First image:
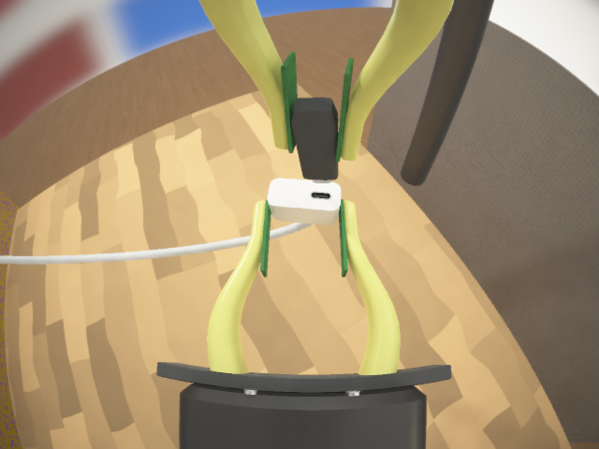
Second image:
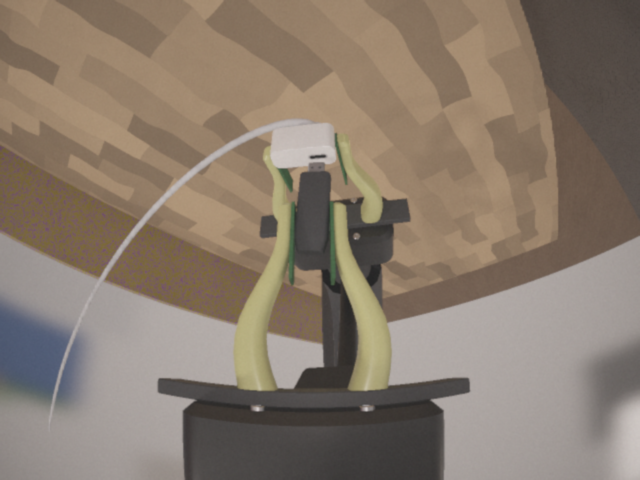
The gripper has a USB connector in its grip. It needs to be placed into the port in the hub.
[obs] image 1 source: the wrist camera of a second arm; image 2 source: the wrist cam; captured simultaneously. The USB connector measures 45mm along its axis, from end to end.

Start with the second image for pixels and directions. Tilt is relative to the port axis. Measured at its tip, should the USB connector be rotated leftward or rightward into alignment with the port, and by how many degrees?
Leftward, 4°
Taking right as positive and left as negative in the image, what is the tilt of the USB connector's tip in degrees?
4°
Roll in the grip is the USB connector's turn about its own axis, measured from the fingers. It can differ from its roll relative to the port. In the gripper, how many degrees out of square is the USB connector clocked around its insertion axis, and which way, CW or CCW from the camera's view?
8° CCW
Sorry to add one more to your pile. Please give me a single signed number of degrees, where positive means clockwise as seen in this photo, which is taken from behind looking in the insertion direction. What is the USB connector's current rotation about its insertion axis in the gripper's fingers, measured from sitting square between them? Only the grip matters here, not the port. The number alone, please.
-8
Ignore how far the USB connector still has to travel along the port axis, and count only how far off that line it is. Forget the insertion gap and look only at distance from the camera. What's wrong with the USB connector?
Too close to the camera.
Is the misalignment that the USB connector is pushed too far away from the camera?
No
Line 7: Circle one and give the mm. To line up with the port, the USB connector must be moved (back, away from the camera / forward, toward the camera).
Back, away from the camera, 3.3 mm
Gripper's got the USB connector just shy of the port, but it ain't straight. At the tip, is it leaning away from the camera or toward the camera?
Toward
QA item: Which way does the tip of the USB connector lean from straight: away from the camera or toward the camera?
The tip leans 2° toward the camera.
